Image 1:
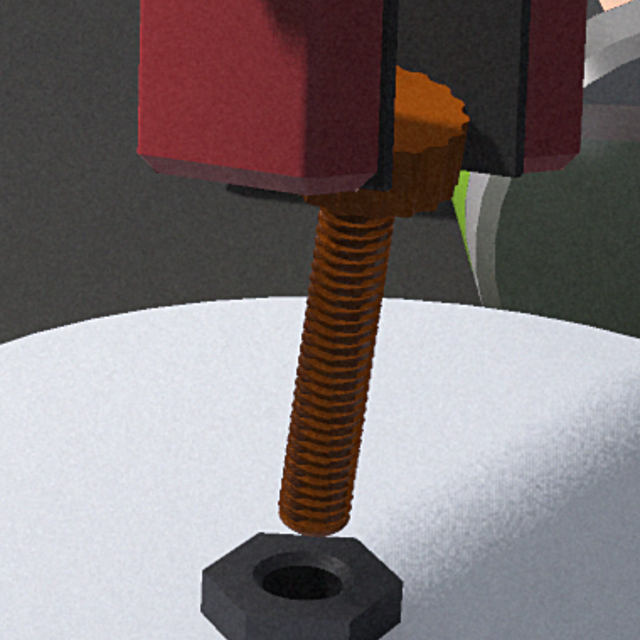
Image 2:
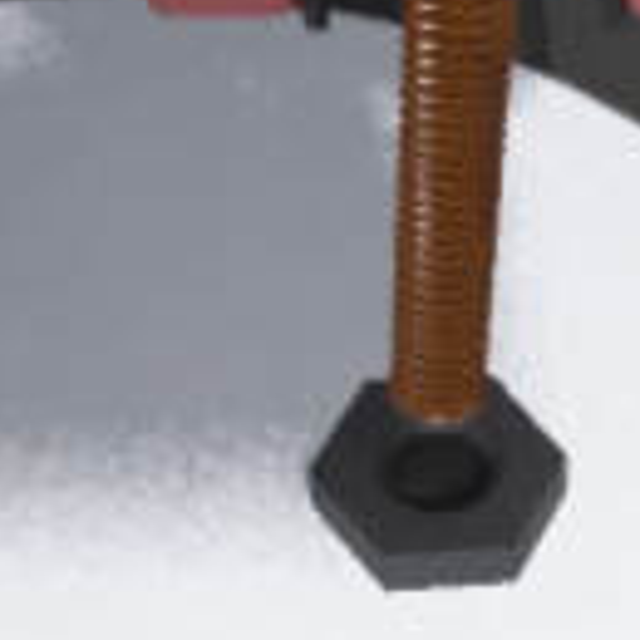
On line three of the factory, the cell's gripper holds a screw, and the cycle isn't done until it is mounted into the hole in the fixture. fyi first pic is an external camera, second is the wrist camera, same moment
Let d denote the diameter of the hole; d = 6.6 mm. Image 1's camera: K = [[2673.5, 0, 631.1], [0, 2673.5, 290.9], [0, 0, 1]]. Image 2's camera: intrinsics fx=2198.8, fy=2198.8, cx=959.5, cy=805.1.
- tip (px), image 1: [313, 516]
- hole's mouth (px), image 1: [303, 575]
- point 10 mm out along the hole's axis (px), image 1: [308, 466]
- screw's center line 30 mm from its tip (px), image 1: [358, 200]
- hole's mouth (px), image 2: [438, 462]
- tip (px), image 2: [437, 393]
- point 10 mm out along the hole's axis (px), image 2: [431, 359]
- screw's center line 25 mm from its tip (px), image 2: [458, 41]
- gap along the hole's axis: 5.8 mm
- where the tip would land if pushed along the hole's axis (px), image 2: [441, 452]
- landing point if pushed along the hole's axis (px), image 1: [309, 579]
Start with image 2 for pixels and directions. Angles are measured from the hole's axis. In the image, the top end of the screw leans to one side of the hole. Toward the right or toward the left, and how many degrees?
Toward the right, 6°
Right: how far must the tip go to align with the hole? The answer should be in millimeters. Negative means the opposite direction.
-0.2
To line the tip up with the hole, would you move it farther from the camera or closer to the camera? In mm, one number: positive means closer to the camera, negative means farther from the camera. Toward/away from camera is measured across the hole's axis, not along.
+0.8
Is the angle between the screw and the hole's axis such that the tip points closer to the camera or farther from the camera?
closer
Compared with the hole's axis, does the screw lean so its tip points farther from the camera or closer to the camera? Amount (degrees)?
closer, 9°
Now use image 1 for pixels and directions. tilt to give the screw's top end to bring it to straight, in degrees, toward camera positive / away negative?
-9°
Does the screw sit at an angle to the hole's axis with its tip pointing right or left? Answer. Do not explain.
left
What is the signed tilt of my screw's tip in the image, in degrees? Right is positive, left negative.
-4°
